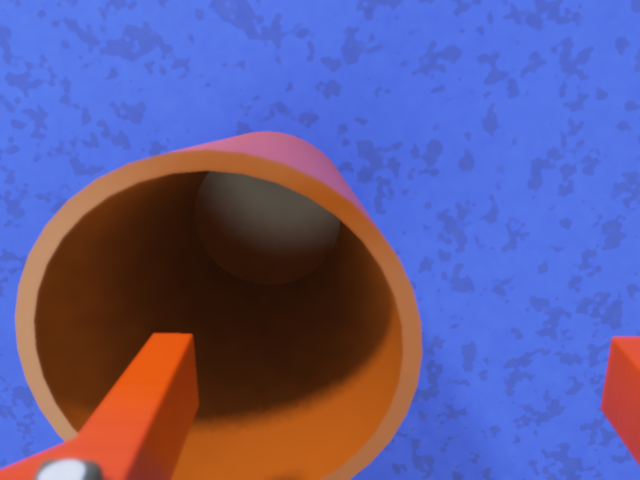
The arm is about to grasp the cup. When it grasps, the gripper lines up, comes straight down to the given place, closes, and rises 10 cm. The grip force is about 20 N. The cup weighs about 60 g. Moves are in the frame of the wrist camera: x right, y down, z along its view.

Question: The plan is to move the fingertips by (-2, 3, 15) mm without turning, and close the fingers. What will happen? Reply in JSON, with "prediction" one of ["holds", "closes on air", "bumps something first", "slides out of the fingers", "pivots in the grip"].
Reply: {"prediction": "holds"}

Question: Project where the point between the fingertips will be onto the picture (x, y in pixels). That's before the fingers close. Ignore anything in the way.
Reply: (378, 369)

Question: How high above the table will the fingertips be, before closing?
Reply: 85 mm

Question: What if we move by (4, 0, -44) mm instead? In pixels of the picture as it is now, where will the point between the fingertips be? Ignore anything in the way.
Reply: (499, 471)

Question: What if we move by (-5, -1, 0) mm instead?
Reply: (365, 364)

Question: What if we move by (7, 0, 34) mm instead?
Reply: (410, 339)
